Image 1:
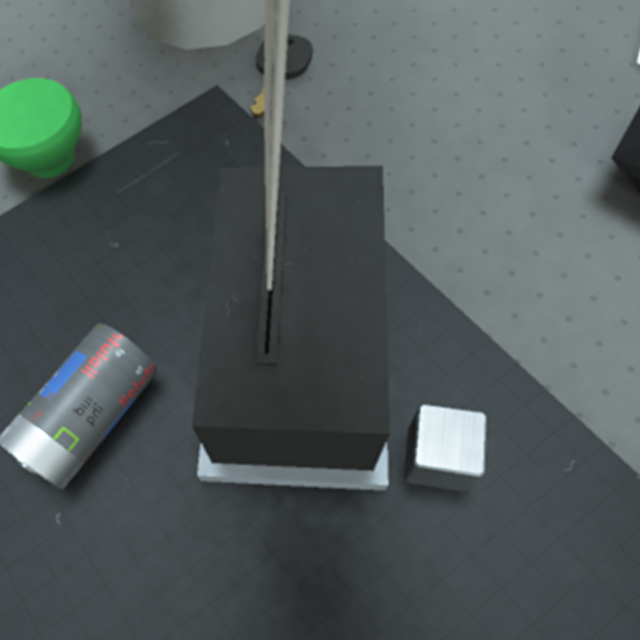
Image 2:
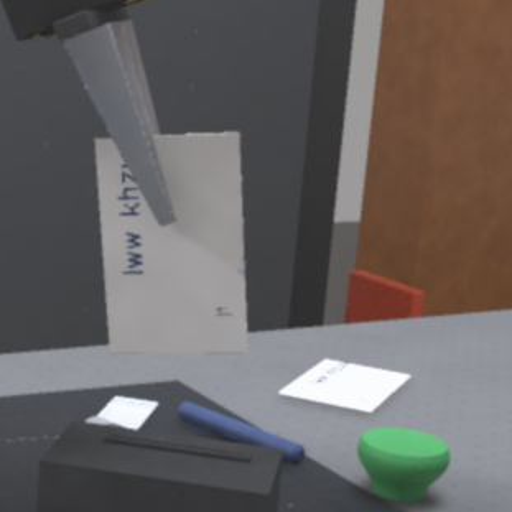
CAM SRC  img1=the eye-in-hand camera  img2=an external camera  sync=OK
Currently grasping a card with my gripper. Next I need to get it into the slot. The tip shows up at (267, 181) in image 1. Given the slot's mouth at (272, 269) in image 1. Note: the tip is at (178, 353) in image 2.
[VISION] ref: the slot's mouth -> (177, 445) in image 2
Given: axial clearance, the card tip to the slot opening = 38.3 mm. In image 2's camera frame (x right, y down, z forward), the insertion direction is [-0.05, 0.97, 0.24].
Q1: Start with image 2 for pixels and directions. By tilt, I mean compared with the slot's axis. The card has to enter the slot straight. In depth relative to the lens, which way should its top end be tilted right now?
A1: Away from the lens
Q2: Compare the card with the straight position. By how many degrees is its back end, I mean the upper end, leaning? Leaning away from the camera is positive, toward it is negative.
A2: -4°
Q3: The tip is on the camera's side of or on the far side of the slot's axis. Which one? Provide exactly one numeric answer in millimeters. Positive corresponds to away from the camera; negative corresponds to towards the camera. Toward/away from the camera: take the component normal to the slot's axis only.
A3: -1
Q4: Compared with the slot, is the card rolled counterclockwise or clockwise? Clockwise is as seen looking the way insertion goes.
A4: Counterclockwise
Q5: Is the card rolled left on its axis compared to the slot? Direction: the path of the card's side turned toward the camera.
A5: No
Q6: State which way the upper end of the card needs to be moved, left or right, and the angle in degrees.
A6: Right, 7 degrees
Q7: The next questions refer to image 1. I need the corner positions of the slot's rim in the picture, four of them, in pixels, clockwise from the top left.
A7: (274, 197), (278, 197), (269, 350), (264, 350)
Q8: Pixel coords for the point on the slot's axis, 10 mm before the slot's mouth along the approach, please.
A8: (270, 248)
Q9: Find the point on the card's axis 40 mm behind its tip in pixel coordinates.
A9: (272, 26)
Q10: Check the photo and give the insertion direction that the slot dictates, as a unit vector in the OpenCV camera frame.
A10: [0.10, 0.39, 0.91]
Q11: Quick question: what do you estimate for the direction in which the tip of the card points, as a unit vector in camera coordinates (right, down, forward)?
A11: [0.02, 0.29, 0.96]
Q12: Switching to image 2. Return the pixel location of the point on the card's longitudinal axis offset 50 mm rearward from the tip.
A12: (171, 229)
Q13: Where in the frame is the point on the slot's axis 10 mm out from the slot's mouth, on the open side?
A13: (179, 421)
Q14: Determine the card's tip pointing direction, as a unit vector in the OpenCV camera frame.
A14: [0.08, 0.95, 0.29]
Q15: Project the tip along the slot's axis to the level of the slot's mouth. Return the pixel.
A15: (171, 445)
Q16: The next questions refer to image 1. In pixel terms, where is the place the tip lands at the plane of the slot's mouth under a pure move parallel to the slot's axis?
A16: (274, 276)
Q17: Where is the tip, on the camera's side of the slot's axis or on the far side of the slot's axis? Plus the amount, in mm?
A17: Camera's side, 2 mm
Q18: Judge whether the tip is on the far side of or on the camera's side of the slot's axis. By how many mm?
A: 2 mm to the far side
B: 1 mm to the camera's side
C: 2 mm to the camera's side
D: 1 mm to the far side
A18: C
